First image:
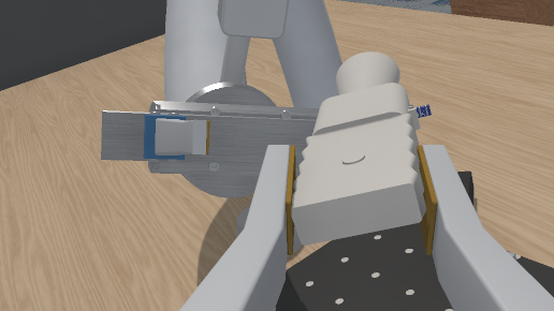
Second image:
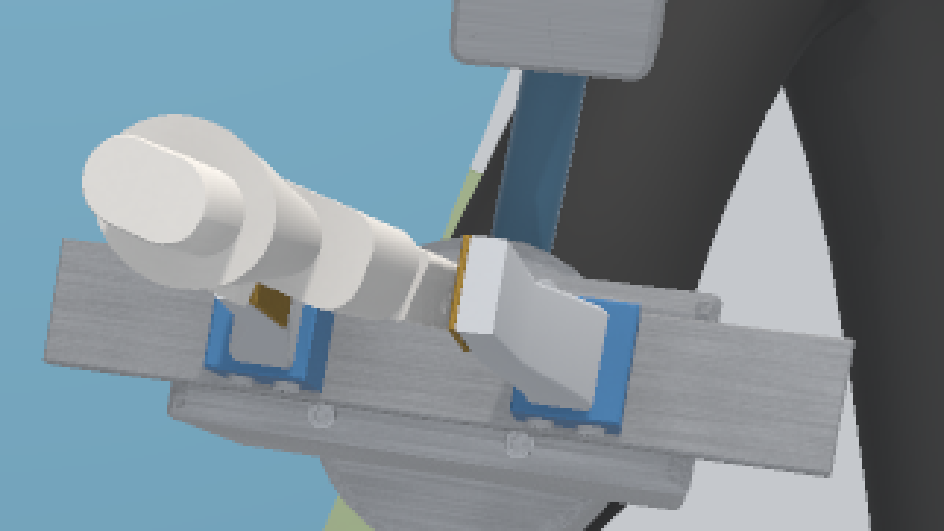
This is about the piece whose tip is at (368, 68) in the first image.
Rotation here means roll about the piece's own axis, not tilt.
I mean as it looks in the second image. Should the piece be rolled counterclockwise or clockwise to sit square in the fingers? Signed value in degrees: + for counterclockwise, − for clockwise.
16
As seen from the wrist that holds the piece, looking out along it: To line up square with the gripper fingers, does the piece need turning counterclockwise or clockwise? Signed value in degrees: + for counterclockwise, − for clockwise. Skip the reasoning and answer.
-16
